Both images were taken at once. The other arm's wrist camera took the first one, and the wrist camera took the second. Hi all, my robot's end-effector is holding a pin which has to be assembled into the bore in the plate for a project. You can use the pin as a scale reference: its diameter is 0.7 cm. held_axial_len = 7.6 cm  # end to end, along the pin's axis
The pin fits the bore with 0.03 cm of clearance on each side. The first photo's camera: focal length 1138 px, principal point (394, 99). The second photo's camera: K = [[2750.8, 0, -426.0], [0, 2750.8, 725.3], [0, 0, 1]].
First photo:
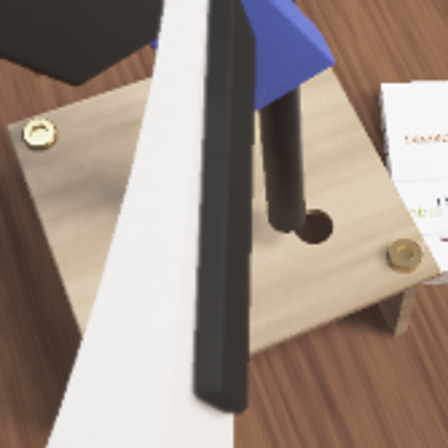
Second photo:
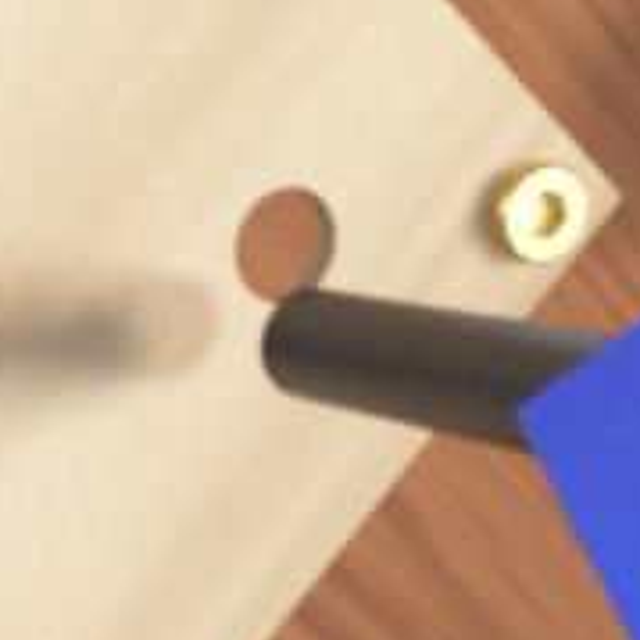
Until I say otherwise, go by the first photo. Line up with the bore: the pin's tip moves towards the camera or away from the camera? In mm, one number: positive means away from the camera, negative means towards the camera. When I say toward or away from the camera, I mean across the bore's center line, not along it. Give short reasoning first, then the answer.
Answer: The first photo: tip at (286, 216), bore at (313, 226)
The second photo: tip at (311, 344), bore at (285, 245)
Let g be the gap along the axis, d the offset away from the first photo's camera, and s the offset to the right in the first photo
s ≈ -5.1 mm
In the first photo it looks 1.5 mm out along the axis: 0.45 g + 0.89 d + 0.02 s = 1.5
In the second photo it looks 3.2 mm out along the axis: 0.55 g - 0.52 d + 0.66 s = 3.2
Solving: g = 9.2 mm, d = -2.9 mm
Answer: 2.9
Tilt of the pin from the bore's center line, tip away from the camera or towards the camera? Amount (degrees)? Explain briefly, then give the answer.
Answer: Tip at (286, 216)
30 mm back along its center line: (279, 115)
If it were straight, that would be at (288, 132)
The difference has a component of 16.7 px away from the camera
At about 5.22 px/mm, that's 16.7 / 5.22 = 3.2 mm
Its back end leans asin(3.2 / 30) = 6° that way, so its tip points towards the camera
Answer: Towards, 6°
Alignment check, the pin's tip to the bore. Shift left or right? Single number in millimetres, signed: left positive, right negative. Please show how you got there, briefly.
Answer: Tip at (286, 216), bore at (313, 226)
Gap along the axis ≈ 9.3 mm
Pushed straight in, it lands at (286, 239)
Its miss has a component of 26.7 px left
Scale that way ≈ 5.23 px/mm
Offset = 26.7 / 5.23 = 5.1 mm
Answer: -5.1
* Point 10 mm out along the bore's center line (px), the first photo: (315, 202)
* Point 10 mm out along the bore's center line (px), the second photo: (373, 267)
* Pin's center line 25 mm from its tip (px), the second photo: (533, 388)
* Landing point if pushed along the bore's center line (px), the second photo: (232, 320)
